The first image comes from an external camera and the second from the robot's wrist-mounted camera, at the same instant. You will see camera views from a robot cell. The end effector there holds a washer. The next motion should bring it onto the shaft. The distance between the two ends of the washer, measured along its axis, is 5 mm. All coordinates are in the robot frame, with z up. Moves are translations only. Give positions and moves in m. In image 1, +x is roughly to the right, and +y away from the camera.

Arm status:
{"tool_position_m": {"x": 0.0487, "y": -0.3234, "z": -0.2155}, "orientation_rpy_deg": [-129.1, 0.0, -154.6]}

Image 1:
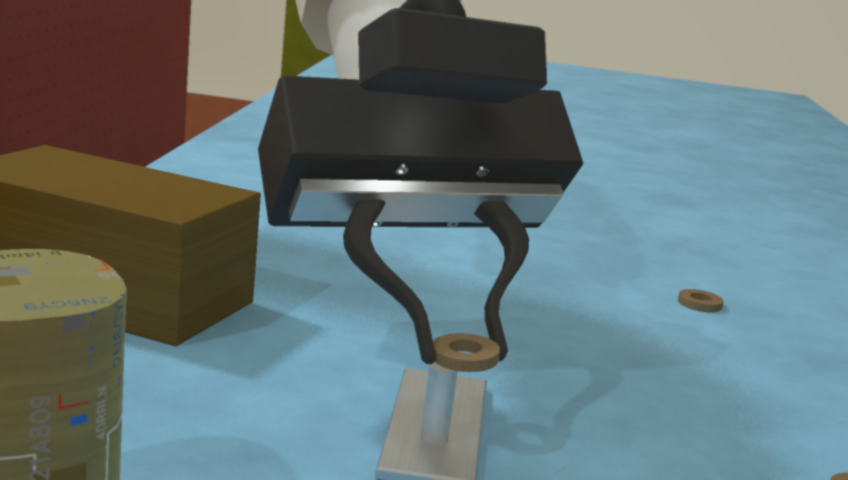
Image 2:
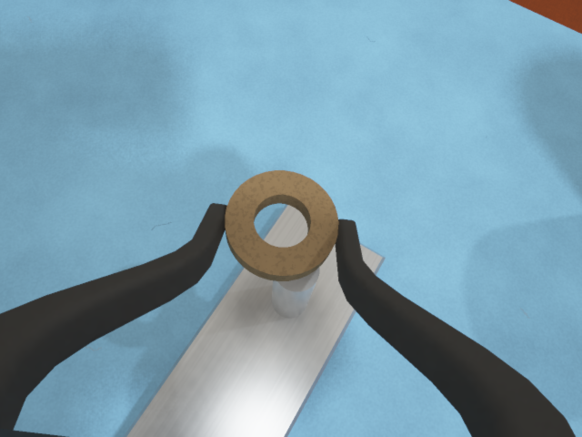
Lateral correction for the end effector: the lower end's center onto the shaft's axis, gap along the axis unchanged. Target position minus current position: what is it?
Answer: {"x": -0.0076, "y": 0.0044, "z": 0.0000}
